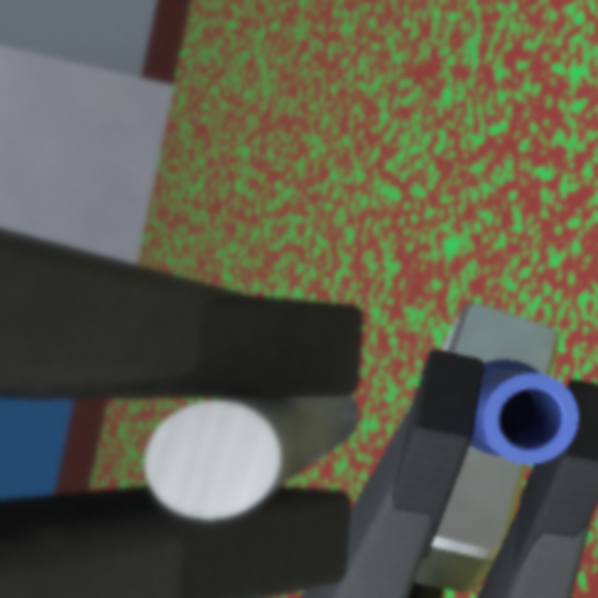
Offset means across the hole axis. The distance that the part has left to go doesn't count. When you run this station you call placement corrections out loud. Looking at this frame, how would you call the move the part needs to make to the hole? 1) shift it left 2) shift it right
2

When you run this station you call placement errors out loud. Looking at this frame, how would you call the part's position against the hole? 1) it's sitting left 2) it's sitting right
1

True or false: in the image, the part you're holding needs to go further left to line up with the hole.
False

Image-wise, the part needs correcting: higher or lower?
Lower

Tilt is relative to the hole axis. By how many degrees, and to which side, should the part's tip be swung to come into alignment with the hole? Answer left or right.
4.6 degrees, left

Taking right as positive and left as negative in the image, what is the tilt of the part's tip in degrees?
4.6°
